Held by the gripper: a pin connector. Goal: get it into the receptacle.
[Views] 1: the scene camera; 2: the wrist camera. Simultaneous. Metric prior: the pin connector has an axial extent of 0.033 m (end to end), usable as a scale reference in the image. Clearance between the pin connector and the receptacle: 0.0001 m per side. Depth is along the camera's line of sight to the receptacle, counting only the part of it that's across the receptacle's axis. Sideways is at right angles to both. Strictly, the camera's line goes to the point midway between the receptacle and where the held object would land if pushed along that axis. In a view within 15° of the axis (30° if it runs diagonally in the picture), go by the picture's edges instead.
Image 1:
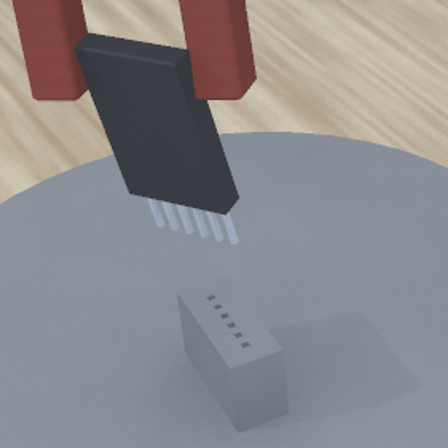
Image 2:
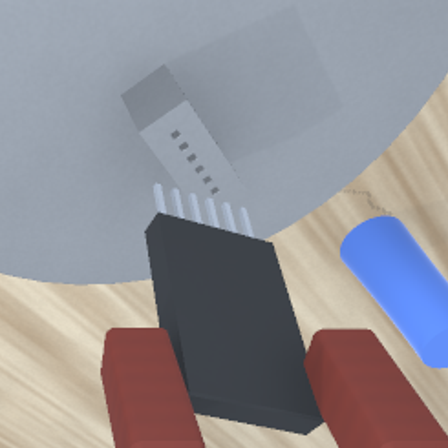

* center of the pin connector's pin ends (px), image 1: [197, 233]
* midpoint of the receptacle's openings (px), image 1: [228, 319]
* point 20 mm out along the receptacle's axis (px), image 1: [214, 205]
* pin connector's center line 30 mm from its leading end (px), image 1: [137, 66]
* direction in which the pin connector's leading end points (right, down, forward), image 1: [0.13, 0.78, 0.62]
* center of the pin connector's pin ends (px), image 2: [200, 197]
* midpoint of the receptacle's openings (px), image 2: [196, 164]
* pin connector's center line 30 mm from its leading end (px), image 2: [244, 390]
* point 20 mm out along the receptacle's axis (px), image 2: [242, 245]
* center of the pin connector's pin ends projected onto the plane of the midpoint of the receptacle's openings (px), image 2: [173, 148]
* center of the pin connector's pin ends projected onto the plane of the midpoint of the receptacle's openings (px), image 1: [207, 306]
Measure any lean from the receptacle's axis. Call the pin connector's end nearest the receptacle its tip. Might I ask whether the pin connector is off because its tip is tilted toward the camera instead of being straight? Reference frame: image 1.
No
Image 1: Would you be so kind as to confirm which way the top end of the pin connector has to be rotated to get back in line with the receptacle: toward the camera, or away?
Away
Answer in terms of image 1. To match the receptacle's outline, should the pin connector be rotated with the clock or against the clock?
with
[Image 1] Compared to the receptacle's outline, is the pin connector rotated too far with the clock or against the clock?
against
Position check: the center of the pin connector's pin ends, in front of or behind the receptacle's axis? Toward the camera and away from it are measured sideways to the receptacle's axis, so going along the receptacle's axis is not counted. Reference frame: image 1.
behind
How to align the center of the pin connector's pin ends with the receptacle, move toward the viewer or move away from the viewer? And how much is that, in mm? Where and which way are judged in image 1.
toward, 4 mm
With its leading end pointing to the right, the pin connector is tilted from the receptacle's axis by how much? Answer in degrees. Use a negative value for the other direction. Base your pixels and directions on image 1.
9
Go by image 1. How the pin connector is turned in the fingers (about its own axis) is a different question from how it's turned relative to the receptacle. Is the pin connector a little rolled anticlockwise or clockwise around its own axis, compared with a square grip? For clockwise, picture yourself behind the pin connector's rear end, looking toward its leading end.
clockwise
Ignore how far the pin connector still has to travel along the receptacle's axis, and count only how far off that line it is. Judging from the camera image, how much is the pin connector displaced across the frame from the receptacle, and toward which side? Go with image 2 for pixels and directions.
2 mm toward the left
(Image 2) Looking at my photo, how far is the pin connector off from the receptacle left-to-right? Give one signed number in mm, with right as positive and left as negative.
-2 mm
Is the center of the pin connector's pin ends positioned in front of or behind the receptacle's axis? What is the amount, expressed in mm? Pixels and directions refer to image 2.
in front, 5 mm
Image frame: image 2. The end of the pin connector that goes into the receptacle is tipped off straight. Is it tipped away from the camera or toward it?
toward
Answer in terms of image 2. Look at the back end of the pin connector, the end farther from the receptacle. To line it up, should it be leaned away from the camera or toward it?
Toward it
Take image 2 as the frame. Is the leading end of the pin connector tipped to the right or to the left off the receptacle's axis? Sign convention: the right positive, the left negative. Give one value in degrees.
10
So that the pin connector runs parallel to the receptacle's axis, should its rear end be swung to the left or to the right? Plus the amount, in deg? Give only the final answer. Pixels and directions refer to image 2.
right, 10 deg
